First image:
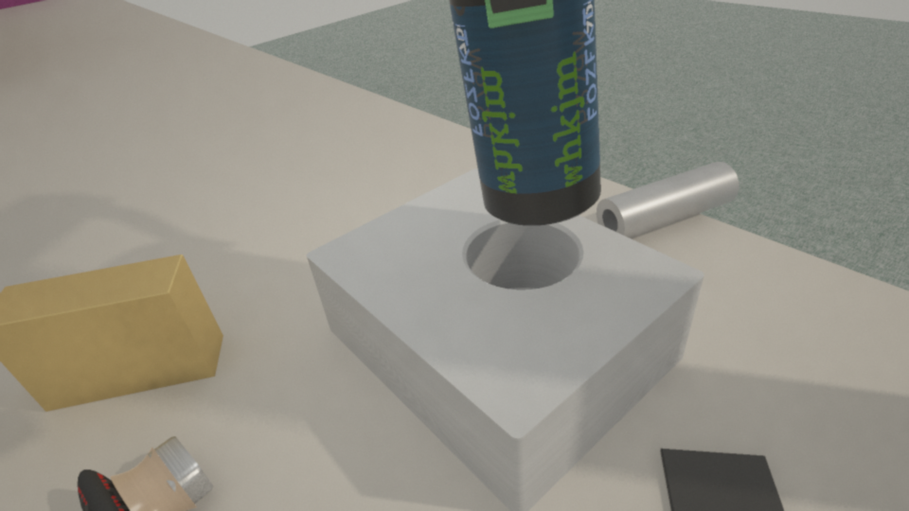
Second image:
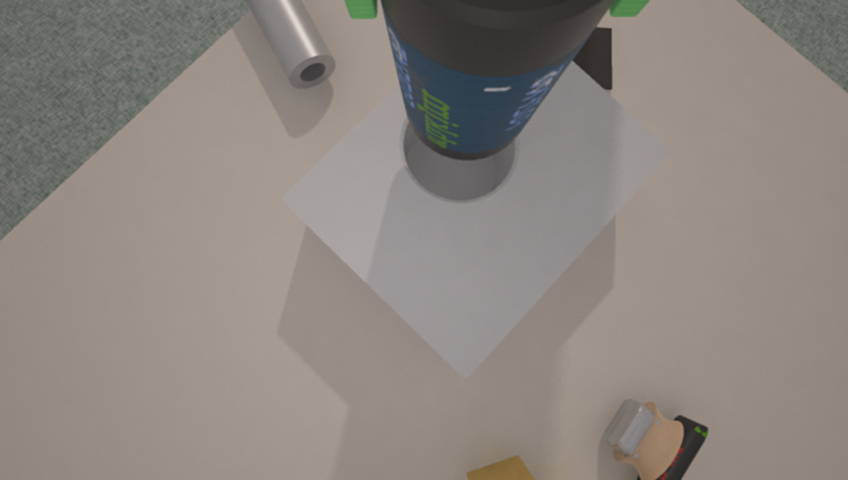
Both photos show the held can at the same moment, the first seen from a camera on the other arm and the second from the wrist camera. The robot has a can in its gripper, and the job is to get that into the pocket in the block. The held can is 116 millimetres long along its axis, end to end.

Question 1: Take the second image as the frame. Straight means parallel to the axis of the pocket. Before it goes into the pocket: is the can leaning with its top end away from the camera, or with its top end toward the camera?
toward
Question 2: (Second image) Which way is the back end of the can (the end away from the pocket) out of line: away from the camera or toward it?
Toward it
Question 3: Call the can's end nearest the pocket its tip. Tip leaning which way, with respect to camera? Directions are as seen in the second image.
Away from the camera.
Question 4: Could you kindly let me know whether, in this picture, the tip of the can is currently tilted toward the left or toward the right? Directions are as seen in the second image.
The tip is tilted toward the right.
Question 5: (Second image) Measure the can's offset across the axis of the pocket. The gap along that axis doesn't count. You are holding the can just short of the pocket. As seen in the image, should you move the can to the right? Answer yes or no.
Yes
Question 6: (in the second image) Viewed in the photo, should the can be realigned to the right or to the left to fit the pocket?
Right
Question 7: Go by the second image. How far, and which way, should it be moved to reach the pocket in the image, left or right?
3.7 mm right
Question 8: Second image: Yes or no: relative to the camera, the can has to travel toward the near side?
Yes
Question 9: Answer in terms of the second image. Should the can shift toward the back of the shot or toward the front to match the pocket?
Toward the front
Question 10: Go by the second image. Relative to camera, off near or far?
Far
